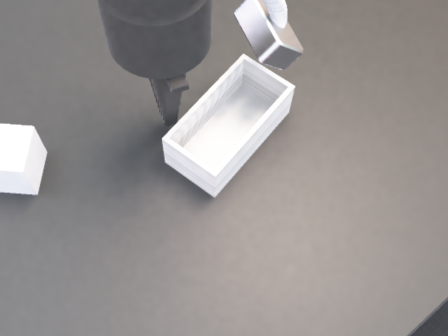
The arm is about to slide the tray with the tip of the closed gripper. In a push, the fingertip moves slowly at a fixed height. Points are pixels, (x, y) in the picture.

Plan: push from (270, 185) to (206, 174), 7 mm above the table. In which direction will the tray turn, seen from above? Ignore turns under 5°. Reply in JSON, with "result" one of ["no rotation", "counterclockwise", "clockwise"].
{"result": "clockwise"}
